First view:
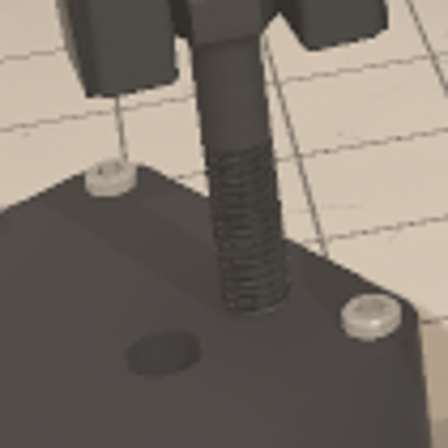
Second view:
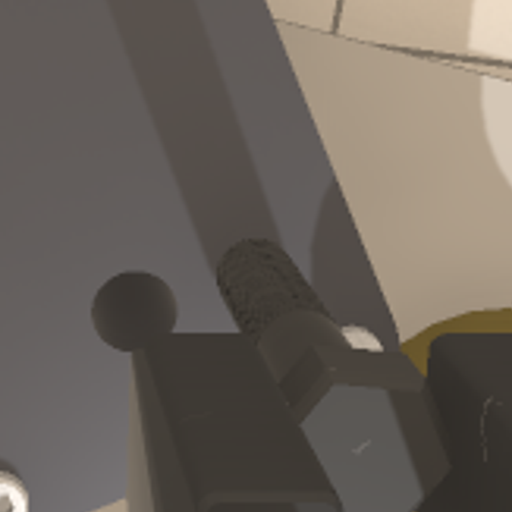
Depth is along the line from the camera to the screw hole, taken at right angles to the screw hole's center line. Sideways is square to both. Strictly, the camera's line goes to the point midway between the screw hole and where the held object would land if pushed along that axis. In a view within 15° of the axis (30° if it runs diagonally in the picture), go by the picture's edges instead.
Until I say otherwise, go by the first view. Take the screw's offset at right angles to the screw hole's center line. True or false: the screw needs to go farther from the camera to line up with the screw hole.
False
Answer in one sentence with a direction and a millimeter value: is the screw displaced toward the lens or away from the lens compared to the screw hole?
It is displaced 6 mm away from the lens.
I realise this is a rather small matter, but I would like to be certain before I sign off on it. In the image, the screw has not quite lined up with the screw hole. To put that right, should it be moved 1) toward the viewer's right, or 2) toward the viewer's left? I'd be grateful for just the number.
2
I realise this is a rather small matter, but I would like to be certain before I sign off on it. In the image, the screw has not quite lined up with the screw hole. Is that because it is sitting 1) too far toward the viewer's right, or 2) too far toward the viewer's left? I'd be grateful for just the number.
1
